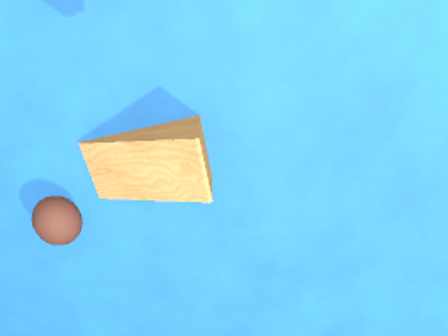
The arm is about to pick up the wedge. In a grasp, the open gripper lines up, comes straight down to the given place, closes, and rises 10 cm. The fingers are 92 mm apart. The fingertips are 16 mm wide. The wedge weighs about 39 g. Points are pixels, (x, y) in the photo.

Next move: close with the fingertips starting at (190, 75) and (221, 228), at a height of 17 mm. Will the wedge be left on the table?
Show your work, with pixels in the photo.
Way in: clear.
The fingers overlap it by 26 mm from their tips.
Width at the pads: 36 mm
Once gripped, the pads press on it head-on.
Weight: about 39 g
Center of mass: (162, 163), 25 mm horizontally from the middle of where it's gripped
The pads can hold that.
Answer: No
